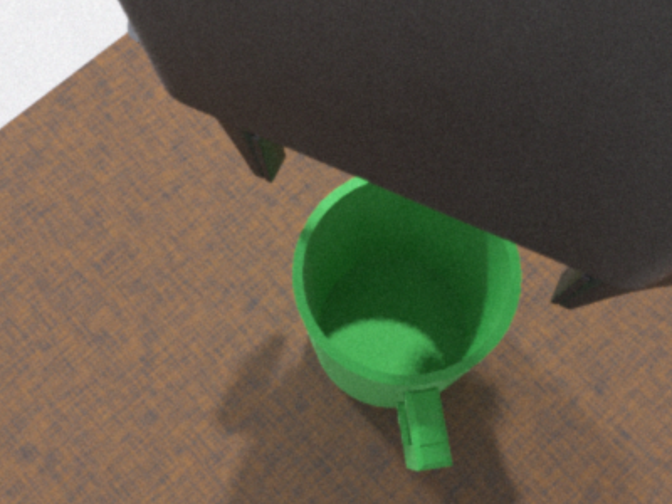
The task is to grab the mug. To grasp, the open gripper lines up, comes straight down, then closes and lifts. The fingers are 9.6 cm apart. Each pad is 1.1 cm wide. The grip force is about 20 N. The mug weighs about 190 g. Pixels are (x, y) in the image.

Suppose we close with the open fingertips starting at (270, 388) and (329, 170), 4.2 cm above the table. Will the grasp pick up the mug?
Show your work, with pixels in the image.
Way in: clear.
The fingers overlap it by 3.5 cm from their tips.
They only catch its edge, so the first finger pushes it aside.
Answer: No.
